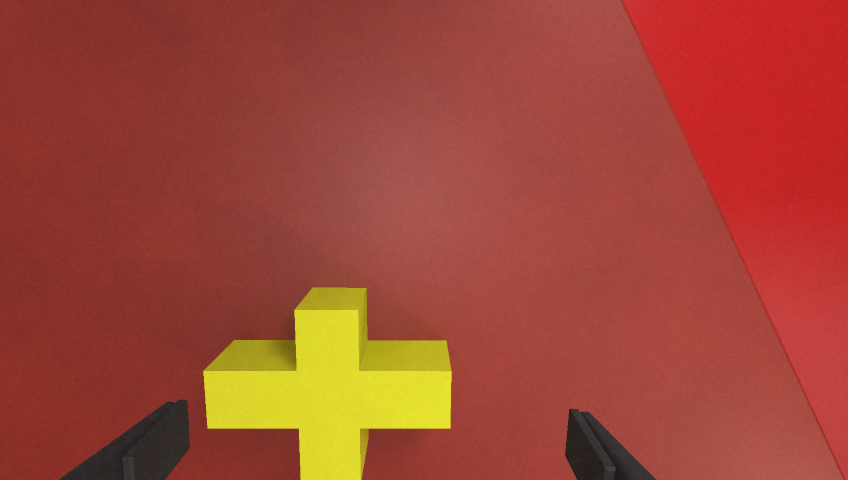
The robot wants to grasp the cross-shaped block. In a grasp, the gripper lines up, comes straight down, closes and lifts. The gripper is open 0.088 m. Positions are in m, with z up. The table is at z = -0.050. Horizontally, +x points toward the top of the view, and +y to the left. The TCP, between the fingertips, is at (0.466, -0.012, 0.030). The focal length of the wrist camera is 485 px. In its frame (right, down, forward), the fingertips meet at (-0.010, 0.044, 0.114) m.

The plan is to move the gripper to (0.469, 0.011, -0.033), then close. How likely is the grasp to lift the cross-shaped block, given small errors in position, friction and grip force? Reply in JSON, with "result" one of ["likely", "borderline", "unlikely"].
{"result": "likely"}

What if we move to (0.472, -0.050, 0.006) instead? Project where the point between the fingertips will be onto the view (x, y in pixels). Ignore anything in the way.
(520, 357)

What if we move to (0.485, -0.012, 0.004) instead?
(385, 313)

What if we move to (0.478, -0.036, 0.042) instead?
(487, 405)

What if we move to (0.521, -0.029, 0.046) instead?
(458, 196)

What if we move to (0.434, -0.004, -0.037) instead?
(372, 406)

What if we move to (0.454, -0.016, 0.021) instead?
(397, 448)
